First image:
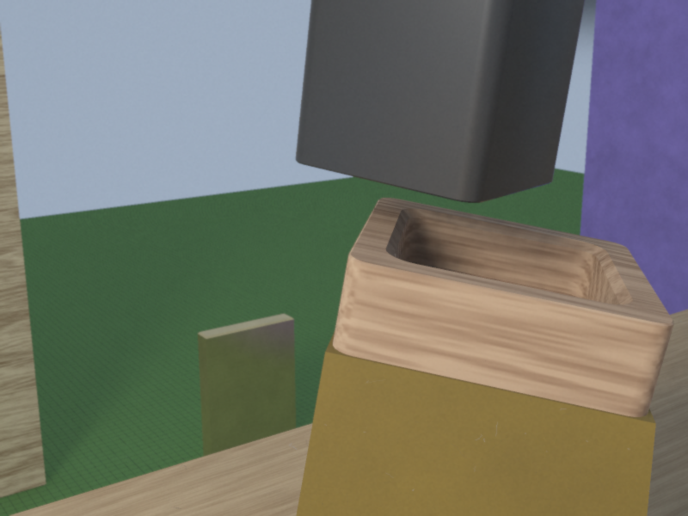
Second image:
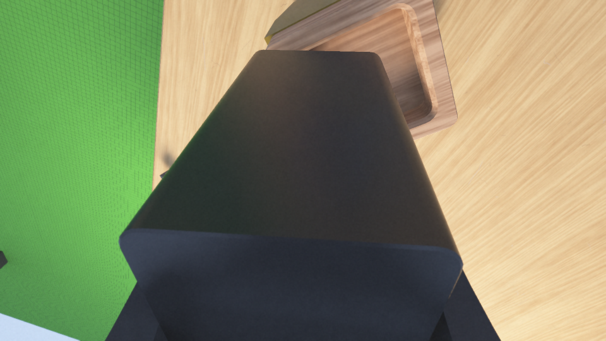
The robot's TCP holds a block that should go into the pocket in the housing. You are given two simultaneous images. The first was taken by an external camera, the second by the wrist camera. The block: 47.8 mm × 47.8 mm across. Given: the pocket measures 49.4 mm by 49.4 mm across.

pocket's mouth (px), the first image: (505, 250)
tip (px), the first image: (427, 171)
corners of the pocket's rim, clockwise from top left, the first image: (410, 208), (597, 245), (627, 304), (392, 256)
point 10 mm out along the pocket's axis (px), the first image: (514, 209)
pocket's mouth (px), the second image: (365, 89)
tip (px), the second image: (314, 111)
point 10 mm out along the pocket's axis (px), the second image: (369, 98)
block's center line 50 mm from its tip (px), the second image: (305, 189)
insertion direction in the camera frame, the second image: [0.03, -0.57, 0.82]
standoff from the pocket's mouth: 14 mm
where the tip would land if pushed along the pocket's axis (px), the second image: (314, 98)
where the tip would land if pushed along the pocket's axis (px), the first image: (416, 227)

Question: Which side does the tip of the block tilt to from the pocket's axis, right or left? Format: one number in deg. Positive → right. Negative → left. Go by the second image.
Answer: 3

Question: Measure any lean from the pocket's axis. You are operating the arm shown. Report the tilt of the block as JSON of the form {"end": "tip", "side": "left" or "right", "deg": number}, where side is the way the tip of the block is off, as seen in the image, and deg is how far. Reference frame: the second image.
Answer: {"end": "tip", "side": "right", "deg": 3}

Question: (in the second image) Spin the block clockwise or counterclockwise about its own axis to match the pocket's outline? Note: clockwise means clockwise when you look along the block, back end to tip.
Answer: counterclockwise

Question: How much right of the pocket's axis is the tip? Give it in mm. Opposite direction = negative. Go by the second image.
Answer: -22
